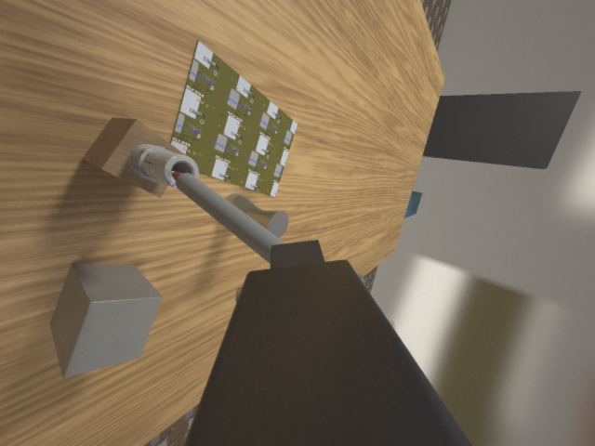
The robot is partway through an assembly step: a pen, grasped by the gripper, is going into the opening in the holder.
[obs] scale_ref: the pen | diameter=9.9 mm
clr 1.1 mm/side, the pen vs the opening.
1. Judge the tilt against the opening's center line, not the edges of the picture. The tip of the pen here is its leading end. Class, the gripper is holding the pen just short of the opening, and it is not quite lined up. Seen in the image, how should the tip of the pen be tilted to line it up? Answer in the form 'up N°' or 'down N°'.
down 12°
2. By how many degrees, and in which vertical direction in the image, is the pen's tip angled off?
12° up
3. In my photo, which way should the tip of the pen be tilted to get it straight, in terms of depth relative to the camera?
Away from the camera
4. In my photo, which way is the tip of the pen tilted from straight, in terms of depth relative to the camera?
Toward the camera
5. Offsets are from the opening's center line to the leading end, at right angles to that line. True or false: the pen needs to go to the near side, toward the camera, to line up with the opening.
False
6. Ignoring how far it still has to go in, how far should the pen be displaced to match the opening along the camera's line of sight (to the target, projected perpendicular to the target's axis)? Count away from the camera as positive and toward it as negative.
+9 mm
